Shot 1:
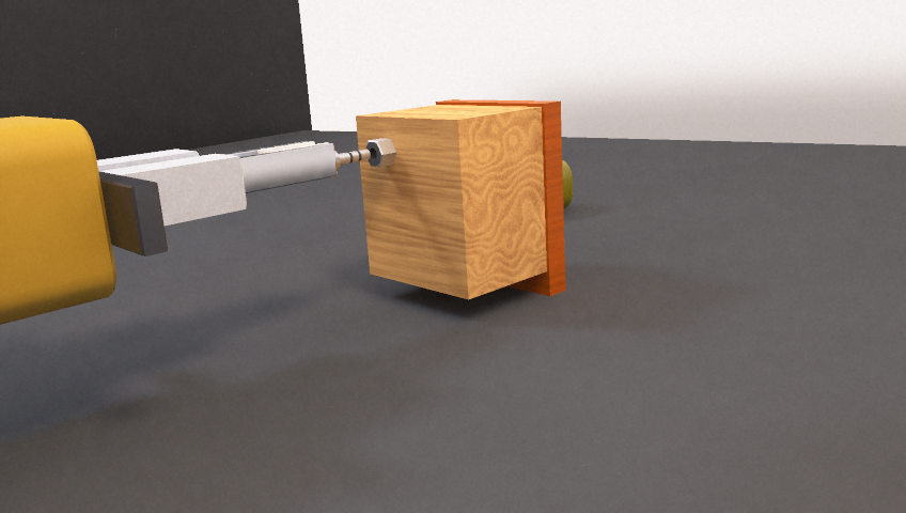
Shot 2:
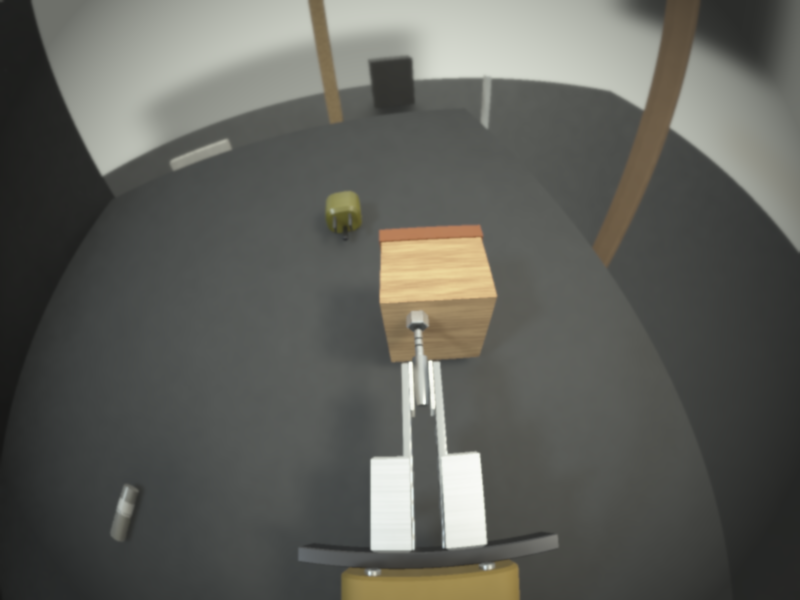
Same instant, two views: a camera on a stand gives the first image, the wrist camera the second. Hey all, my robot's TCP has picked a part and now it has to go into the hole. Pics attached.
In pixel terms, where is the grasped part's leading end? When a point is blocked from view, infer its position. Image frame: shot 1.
(368, 154)

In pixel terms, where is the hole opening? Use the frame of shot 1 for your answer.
(373, 153)

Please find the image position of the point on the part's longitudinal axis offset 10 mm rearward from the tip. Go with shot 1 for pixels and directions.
(344, 158)

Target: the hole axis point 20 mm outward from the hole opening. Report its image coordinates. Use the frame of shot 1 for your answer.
(323, 162)

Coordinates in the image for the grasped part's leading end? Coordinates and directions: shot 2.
(418, 330)

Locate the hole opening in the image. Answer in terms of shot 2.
(417, 327)

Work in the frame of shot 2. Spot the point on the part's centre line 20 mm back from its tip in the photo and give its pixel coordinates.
(420, 371)

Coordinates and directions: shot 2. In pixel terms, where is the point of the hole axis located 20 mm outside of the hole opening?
(420, 367)

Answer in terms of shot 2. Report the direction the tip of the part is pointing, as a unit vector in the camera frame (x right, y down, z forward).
[-0.03, -0.79, 0.61]

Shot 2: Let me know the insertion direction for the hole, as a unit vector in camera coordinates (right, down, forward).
[-0.02, -0.79, 0.61]

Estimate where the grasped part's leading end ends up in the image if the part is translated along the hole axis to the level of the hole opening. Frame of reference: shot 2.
(417, 326)

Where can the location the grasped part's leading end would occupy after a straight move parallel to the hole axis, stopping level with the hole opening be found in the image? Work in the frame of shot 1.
(373, 153)
